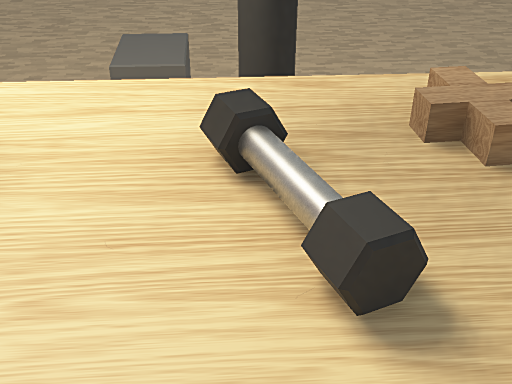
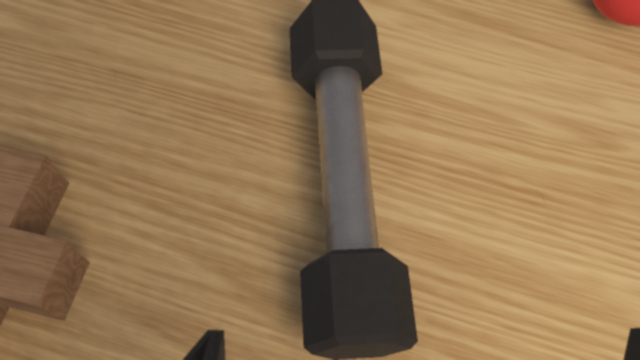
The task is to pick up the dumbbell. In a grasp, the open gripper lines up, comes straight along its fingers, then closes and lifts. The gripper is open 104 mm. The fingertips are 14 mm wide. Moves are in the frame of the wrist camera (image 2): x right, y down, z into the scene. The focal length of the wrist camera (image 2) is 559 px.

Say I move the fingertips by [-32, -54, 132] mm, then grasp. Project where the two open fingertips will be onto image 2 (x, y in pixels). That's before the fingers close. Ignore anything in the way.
[205, 159] and [415, 160]

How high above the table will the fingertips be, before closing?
19 mm

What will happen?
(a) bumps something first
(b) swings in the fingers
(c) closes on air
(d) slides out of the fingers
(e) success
e
